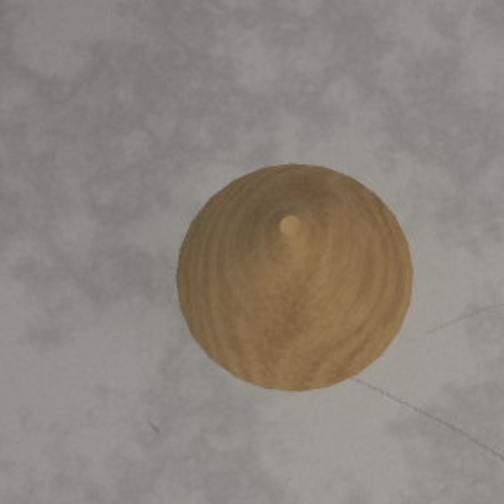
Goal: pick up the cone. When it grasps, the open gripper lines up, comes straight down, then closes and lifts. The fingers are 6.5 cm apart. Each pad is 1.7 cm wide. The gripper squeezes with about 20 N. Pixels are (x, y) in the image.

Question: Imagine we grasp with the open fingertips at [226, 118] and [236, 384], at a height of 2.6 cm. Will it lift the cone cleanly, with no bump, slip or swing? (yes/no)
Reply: no
